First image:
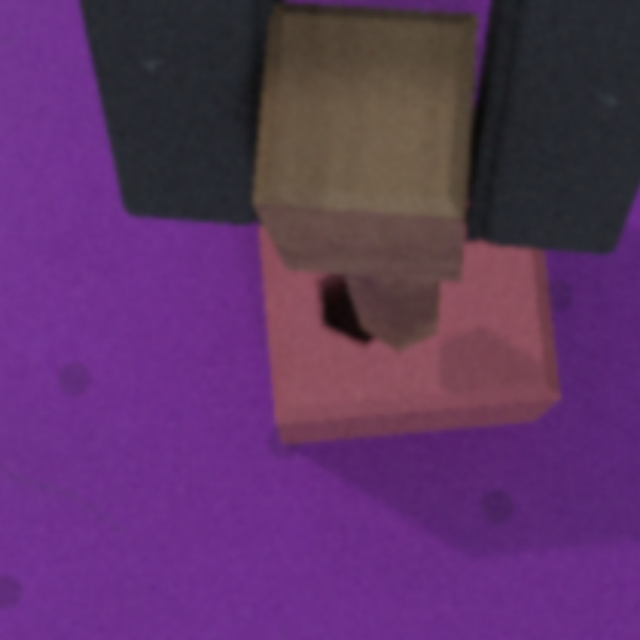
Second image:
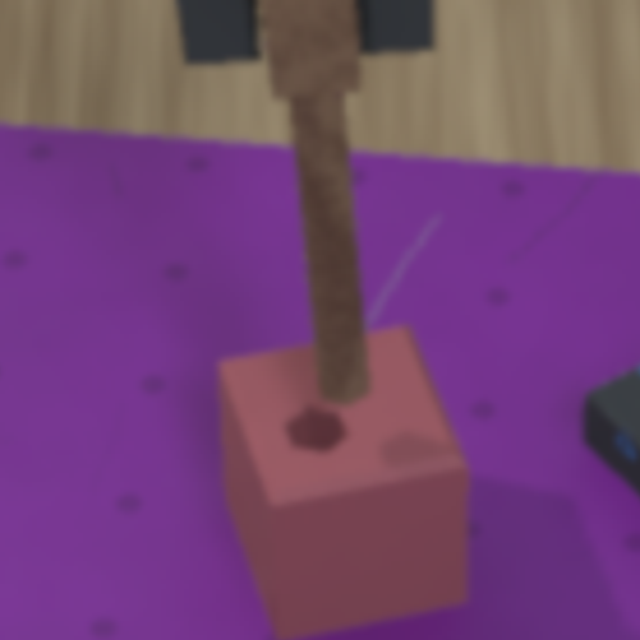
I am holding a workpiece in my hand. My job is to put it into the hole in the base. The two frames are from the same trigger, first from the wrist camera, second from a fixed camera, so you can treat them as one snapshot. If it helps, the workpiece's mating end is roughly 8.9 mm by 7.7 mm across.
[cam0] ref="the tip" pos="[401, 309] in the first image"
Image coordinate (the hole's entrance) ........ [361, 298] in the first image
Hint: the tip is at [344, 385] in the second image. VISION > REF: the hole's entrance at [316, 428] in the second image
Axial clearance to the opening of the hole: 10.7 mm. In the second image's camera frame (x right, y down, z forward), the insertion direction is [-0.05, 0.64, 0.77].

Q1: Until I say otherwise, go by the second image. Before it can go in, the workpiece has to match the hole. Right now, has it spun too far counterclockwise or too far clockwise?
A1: clockwise
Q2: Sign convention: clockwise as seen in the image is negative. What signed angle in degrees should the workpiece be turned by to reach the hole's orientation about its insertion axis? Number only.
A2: 10
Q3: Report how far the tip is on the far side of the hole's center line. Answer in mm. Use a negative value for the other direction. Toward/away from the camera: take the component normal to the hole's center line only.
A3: -2.0
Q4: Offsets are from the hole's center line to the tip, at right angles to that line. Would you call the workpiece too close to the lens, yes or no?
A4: Yes
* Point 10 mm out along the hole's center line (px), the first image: [362, 284]
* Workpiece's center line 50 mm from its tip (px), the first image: [385, 220]
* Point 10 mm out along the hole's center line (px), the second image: [315, 380]
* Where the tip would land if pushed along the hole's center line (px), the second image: [345, 437]
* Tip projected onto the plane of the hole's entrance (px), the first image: [398, 323]
